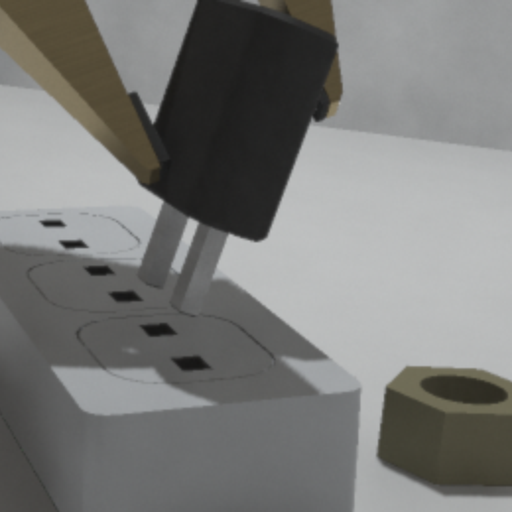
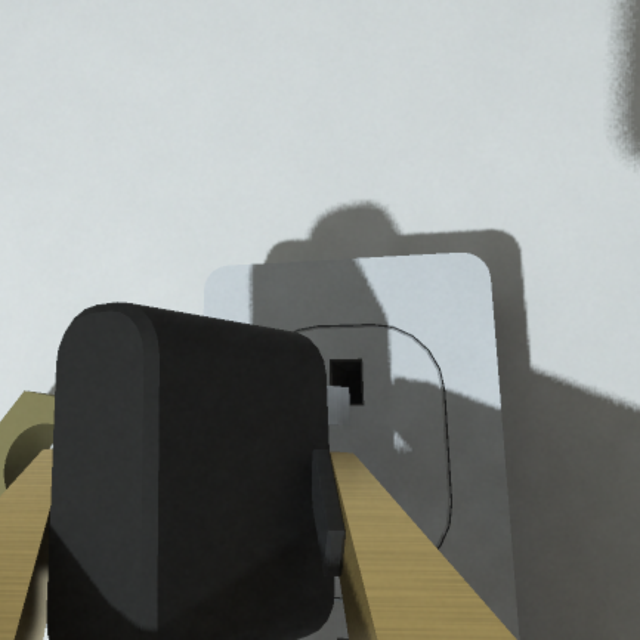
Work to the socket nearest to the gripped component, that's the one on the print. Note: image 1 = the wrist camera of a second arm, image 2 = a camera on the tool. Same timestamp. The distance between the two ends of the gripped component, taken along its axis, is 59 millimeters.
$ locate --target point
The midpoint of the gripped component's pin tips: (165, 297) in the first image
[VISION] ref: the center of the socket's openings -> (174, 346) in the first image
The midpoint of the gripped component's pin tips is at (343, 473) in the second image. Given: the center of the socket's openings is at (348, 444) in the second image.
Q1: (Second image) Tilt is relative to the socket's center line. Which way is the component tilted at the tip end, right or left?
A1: Right

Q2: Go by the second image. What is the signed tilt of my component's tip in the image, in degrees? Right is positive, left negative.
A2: 20.7°

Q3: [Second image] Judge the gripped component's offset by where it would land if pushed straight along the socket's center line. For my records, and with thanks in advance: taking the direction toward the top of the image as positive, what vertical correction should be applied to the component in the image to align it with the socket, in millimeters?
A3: +4.9 mm

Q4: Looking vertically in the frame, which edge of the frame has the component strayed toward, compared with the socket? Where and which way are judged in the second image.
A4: The bottom edge

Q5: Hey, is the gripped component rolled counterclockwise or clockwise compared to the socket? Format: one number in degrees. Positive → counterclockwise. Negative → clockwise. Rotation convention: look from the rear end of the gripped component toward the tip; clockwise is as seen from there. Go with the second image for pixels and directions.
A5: 0.4

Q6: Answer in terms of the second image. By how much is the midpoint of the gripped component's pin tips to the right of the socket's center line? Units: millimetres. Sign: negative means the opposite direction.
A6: 0.3

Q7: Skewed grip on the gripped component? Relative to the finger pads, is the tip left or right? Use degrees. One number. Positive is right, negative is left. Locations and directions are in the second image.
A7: 38.7

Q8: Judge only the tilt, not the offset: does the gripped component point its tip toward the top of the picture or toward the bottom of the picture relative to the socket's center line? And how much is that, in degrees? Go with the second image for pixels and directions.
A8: 1.0 degrees up

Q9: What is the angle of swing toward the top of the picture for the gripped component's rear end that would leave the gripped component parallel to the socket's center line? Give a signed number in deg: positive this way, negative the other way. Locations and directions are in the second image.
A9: 1.0

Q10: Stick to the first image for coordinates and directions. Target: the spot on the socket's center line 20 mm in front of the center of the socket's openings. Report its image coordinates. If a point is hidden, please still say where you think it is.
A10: (175, 248)

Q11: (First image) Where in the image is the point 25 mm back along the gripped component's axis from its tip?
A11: (208, 179)

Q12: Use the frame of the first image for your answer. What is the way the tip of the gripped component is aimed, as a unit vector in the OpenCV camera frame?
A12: [-0.36, 0.91, 0.19]

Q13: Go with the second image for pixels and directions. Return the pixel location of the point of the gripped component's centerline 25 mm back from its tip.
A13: (258, 478)

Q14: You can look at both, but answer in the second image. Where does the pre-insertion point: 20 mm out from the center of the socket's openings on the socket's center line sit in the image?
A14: (329, 442)

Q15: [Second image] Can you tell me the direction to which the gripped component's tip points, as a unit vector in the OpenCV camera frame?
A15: [0.63, 0.20, 0.75]

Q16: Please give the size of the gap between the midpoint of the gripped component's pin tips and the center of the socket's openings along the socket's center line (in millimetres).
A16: 8.7

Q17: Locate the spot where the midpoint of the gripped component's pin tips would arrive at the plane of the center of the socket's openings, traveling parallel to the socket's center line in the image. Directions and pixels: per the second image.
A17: (351, 473)

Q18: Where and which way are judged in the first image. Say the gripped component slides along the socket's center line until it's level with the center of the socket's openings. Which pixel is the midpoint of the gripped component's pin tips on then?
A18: (165, 338)
